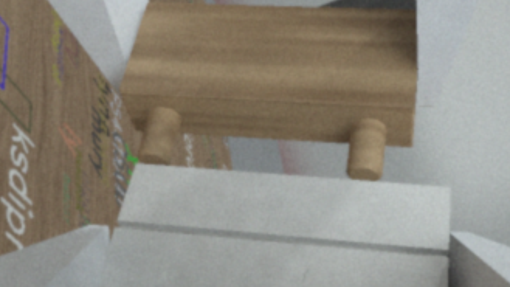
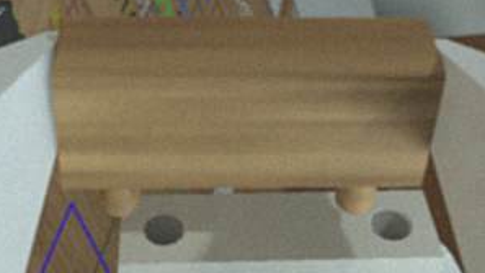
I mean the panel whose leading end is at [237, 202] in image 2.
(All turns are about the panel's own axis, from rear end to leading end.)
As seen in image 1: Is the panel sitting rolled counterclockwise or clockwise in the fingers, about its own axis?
Clockwise
